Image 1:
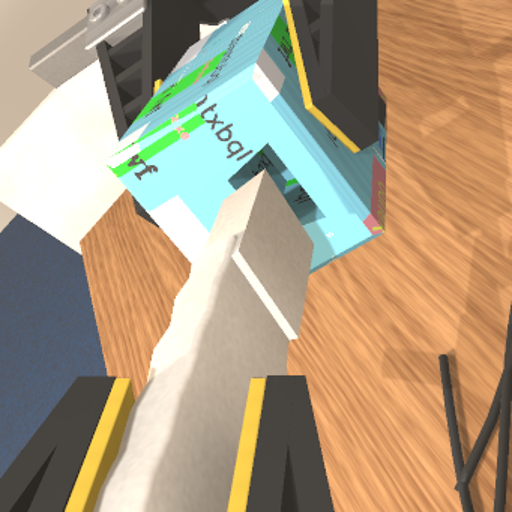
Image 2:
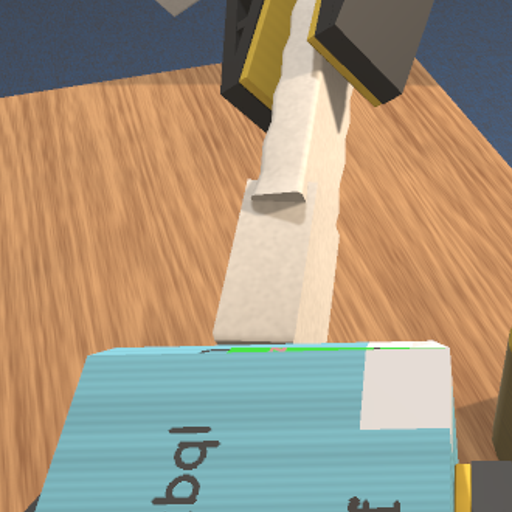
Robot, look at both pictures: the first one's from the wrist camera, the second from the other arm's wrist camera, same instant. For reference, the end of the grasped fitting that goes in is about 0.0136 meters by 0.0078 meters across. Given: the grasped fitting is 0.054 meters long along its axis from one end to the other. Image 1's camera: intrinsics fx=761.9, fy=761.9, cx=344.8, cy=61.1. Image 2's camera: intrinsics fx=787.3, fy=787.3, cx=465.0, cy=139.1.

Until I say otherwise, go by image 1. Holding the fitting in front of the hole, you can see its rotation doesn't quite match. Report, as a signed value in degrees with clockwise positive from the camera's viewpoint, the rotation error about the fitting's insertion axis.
+6 degrees

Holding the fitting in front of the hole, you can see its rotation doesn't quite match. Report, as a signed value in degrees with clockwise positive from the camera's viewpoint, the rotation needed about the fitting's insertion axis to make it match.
-6 degrees

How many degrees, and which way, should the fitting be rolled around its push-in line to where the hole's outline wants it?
6° counterclockwise.
